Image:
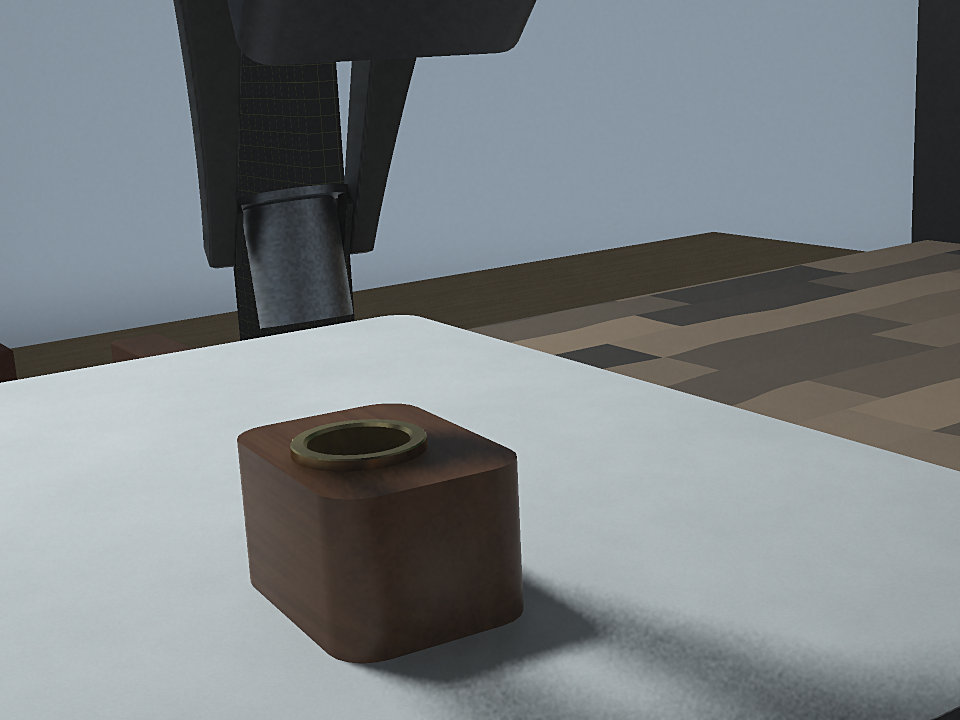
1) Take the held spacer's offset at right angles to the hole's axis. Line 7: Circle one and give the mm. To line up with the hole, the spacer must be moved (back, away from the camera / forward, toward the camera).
Forward, toward the camera, 10.6 mm
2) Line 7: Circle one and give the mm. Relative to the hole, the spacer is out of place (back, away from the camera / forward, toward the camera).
Back, away from the camera, 10.6 mm
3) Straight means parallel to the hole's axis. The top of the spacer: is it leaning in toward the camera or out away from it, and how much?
Out away from the camera, 11 degrees
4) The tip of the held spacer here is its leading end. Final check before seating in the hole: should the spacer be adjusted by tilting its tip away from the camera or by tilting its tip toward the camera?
It should be adjusted by tilting its tip 11° away from the camera.
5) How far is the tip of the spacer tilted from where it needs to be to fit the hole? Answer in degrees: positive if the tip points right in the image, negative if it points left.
+5°
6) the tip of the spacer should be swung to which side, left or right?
left
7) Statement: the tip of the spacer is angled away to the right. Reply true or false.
true
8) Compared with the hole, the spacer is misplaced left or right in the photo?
Left
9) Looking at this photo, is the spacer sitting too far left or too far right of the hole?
It's sitting too far left.
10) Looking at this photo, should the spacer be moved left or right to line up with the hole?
It should be moved right.
